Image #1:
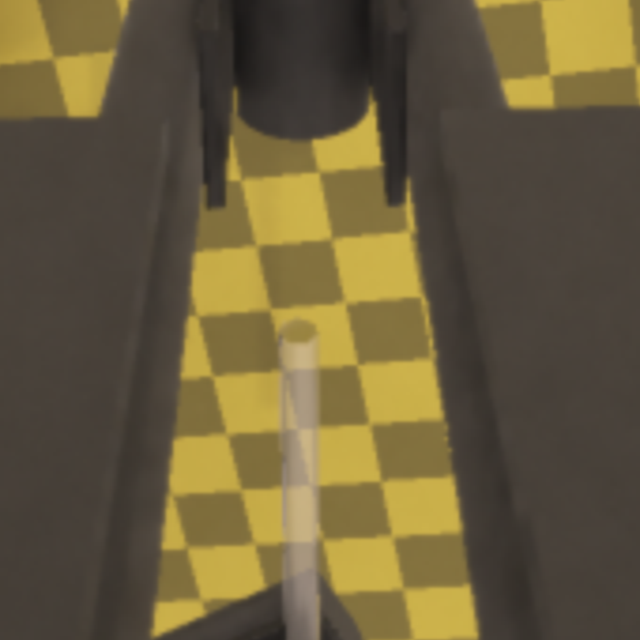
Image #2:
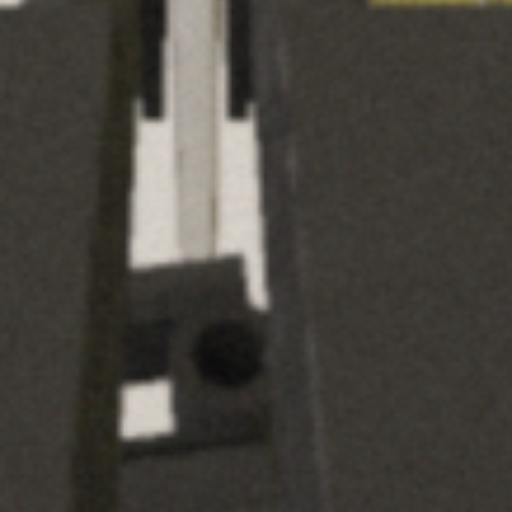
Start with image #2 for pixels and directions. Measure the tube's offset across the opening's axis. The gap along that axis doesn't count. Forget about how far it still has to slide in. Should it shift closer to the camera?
No
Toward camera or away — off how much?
1.3 mm toward the camera.
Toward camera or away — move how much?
1.3 mm away from the camera.
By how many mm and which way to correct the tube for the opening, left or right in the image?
4.0 mm right
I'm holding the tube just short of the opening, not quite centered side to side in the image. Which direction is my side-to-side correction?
Rightward.
